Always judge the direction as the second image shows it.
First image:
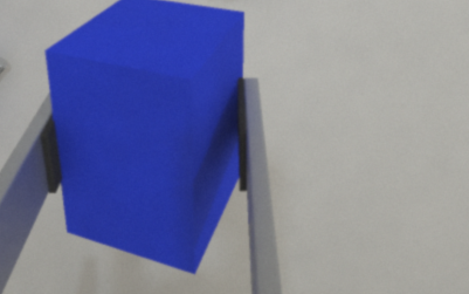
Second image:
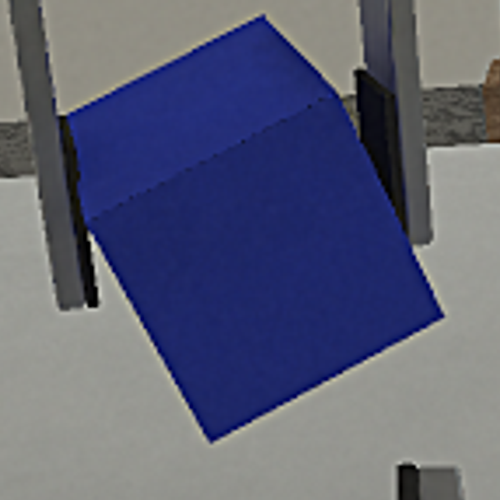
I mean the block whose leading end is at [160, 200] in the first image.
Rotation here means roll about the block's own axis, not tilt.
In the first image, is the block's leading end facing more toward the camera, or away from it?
away
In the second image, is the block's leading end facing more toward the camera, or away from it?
toward
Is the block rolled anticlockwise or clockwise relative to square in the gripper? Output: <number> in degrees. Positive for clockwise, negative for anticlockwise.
-19
